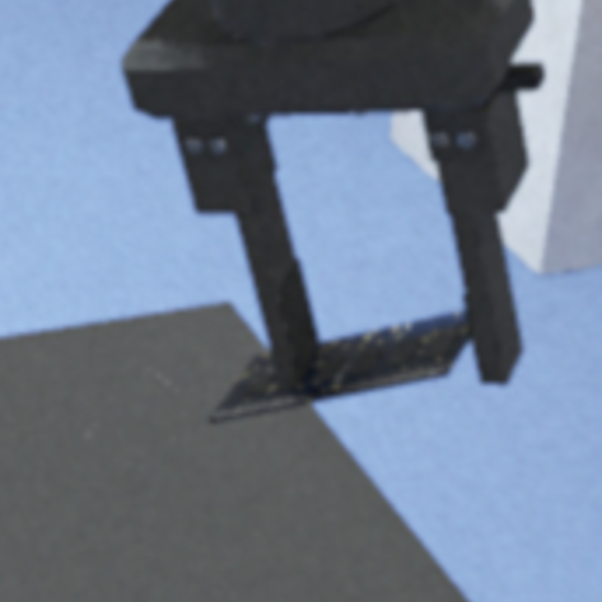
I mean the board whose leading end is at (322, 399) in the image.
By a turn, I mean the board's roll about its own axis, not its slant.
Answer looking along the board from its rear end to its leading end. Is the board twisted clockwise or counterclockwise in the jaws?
Clockwise

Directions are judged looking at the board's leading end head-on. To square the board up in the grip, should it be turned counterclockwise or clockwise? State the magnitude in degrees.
17° clockwise

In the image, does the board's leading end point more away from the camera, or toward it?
Toward
